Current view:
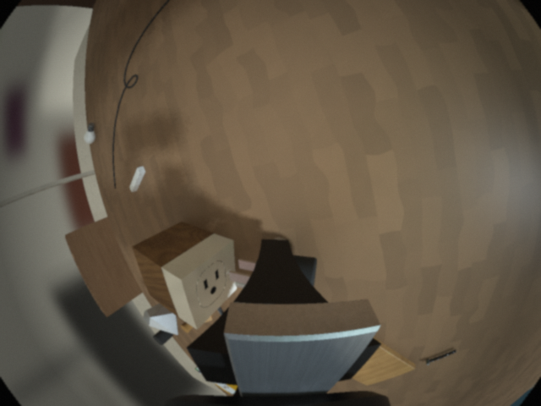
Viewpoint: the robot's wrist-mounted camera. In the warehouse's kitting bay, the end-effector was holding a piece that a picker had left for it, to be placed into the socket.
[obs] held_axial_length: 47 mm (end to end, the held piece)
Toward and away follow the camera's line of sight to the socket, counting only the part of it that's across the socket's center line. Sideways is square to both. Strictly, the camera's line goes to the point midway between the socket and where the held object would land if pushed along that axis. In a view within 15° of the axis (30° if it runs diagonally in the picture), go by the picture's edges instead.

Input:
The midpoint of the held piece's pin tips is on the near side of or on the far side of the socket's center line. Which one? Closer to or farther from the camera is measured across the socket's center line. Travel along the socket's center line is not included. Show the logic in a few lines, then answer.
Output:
Tip at (235, 275), socket at (212, 284)
Gap along the axis ≈ 22.2 mm
Pushed straight in, it lands at (207, 263)
Its miss has a component of 12.7 px to the near side
Scale that way ≈ 0.79 px/mm
Offset = 12.7 / 0.79 = 16.1 mm
So: near side
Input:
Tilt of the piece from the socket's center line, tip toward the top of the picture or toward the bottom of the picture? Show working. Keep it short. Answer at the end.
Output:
Tip at (235, 275)
10 mm back along its center line: (250, 279)
If it were straight, that would be at (249, 281)
The difference has a component of 2.5 px toward the top of the picture
At about 1.65 px/mm, that's 2.5 / 1.65 = 1.5 mm
Its rear end leans asin(1.5 / 10) = 9° that way, so its tip points toward the bottom of the picture
So: down
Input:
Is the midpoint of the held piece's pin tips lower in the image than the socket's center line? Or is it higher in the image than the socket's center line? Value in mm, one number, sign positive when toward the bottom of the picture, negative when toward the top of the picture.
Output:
-11.9
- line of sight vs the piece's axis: 66 deg
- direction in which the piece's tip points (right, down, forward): [-0.95, -0.07, 0.29]
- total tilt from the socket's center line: 9 deg
